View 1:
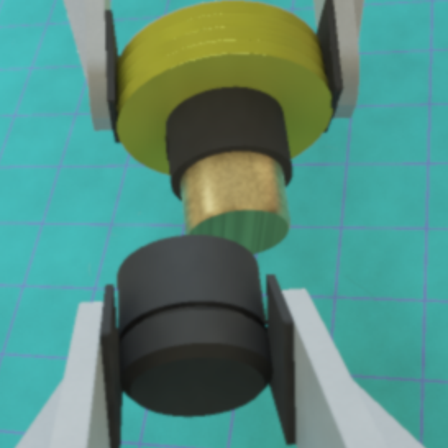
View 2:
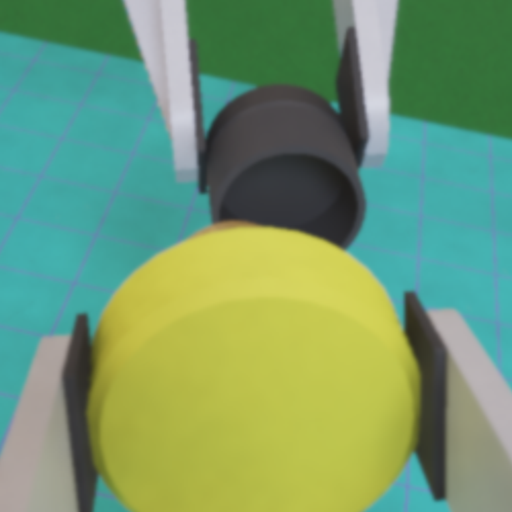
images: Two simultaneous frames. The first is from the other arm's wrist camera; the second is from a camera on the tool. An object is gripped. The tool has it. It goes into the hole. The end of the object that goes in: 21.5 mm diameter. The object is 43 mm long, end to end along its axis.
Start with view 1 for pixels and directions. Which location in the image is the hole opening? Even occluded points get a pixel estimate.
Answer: (187, 275)

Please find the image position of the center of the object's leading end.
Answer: (238, 234)

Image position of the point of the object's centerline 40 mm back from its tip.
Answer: (218, 78)

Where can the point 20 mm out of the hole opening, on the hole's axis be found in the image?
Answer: (180, 194)

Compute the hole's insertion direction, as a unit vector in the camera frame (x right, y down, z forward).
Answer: [0.04, 0.81, -0.58]

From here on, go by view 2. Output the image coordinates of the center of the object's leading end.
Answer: (231, 275)

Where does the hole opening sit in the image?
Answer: (288, 213)

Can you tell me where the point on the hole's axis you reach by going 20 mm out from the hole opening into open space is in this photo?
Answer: (303, 282)

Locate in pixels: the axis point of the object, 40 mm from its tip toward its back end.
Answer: (255, 417)

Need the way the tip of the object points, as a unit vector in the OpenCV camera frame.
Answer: [-0.07, -0.51, 0.86]

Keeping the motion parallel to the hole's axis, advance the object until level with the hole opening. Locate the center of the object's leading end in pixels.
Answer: (226, 236)

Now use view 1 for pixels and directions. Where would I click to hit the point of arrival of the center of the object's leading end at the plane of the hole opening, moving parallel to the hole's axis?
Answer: (244, 282)

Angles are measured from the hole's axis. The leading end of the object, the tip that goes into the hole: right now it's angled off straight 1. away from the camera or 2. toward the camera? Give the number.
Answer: 1

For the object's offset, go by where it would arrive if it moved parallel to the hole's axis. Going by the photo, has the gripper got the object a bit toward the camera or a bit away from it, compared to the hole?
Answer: A bit away from the camera, 4.6 mm.

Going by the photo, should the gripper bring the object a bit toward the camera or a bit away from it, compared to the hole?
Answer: A bit toward the camera, 4.6 mm.

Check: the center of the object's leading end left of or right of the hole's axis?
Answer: Right

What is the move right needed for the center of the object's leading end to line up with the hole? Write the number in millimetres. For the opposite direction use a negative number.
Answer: -10.8
